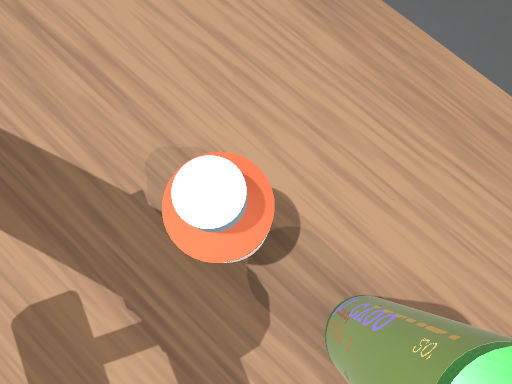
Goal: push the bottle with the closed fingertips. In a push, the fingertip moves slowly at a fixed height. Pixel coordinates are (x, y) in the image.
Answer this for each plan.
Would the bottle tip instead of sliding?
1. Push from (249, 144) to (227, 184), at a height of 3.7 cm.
No
